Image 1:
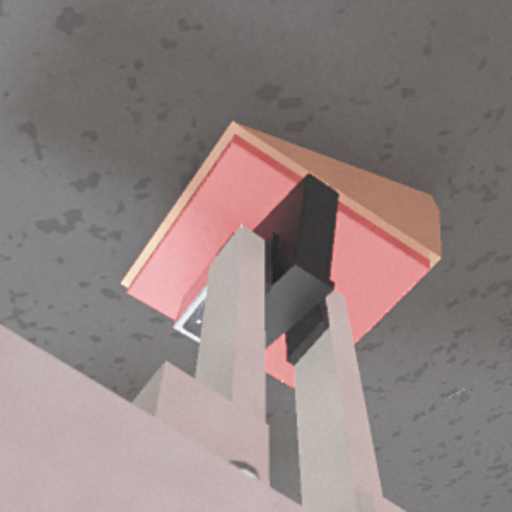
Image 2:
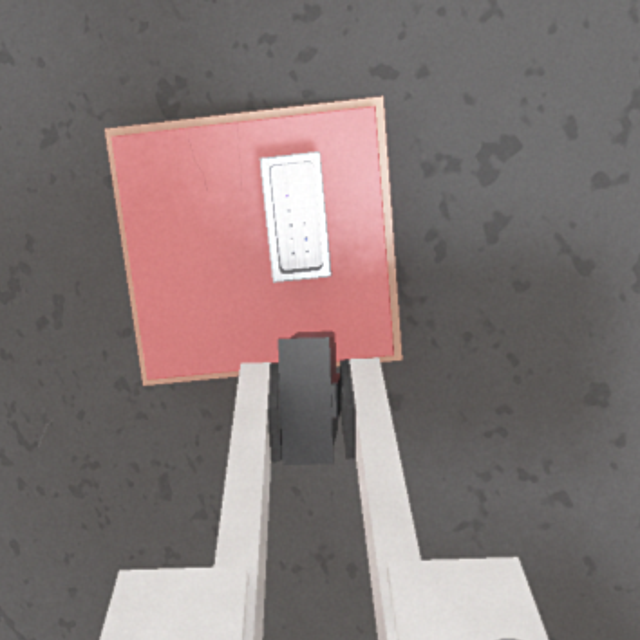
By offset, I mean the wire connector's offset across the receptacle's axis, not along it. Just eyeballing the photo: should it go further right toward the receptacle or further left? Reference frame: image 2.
It should go further left.
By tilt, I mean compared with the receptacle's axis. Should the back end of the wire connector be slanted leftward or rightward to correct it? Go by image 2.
It should be slanted rightward.
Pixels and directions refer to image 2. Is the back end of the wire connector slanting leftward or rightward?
It slants leftward.
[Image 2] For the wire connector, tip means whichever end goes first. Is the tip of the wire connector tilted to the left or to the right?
The tip is tilted to the right.
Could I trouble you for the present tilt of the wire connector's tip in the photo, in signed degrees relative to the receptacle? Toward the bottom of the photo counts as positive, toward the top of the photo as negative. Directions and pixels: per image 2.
+5°
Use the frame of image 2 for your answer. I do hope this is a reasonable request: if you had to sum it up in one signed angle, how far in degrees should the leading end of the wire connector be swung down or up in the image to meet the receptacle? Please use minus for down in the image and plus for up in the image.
+5°
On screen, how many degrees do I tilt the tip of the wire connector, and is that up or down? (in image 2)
5°, up
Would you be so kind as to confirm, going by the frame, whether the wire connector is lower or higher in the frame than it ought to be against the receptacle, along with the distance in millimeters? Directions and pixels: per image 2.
Lower, 33.1 mm
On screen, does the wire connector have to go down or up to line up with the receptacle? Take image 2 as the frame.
Up
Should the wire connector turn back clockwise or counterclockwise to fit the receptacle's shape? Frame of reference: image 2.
counterclockwise
